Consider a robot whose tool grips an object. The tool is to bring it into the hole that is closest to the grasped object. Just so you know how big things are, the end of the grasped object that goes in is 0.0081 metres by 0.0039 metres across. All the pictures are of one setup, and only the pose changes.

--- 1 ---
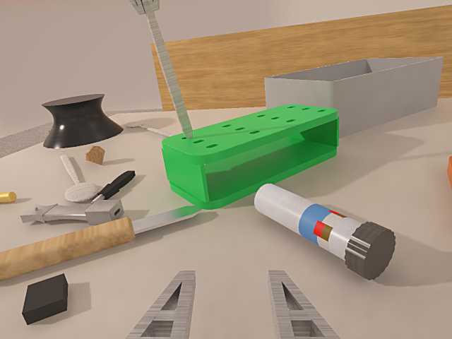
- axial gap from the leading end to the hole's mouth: 0.5 mm

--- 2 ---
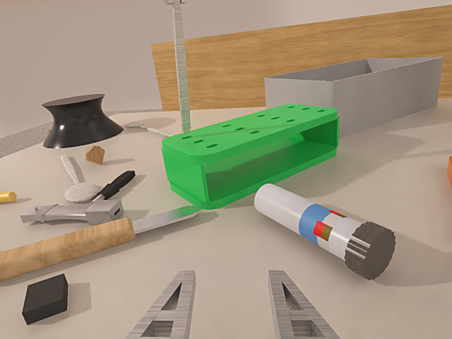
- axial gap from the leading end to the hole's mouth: 3.5 mm
